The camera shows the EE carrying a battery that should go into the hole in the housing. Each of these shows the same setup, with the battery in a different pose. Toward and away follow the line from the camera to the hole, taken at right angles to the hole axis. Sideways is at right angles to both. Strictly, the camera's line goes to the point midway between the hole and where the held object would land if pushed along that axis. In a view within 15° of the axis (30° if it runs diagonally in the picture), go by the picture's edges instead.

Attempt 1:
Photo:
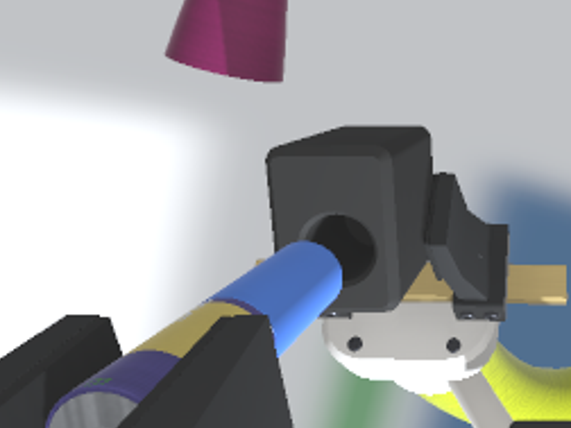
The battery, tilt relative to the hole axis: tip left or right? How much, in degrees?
0 deg
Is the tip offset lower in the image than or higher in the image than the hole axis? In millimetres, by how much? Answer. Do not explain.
0.0 mm

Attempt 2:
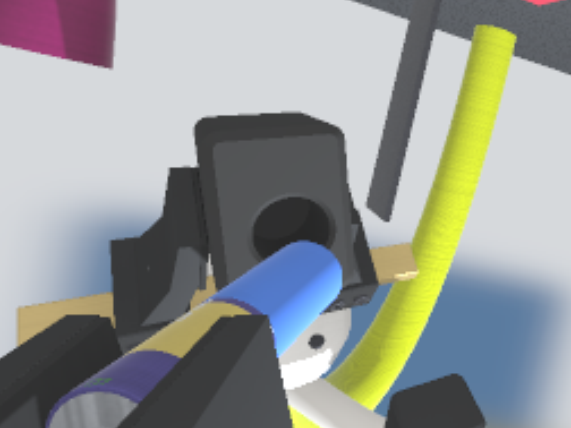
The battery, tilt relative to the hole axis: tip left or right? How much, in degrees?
35 deg right
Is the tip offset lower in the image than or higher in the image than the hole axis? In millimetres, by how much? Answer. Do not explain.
4.5 mm lower

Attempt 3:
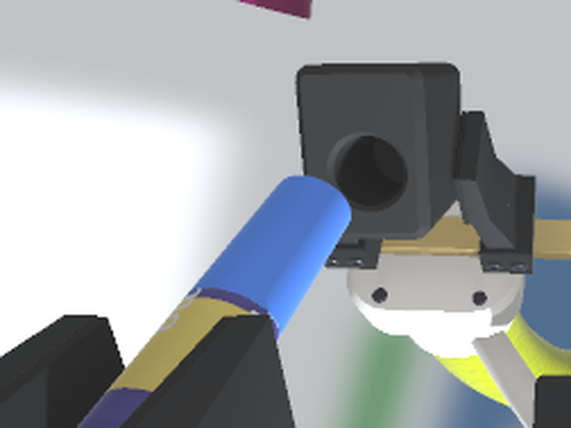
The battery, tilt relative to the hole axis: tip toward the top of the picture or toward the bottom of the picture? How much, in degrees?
20 deg up
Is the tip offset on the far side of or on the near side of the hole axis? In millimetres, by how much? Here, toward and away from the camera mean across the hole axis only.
3.5 mm to the far side

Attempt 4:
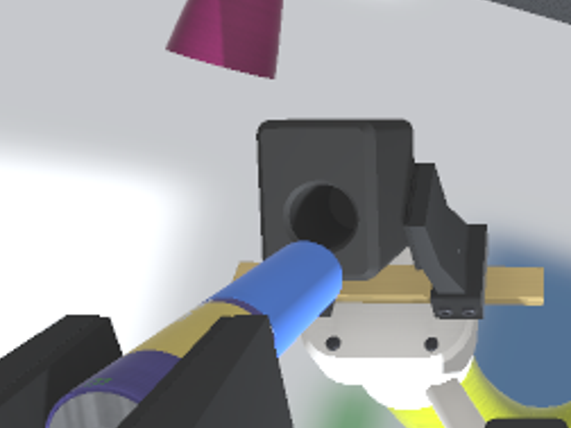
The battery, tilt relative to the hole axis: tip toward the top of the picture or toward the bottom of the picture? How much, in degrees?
5 deg up
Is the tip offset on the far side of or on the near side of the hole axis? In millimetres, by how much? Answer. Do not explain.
2.2 mm to the near side
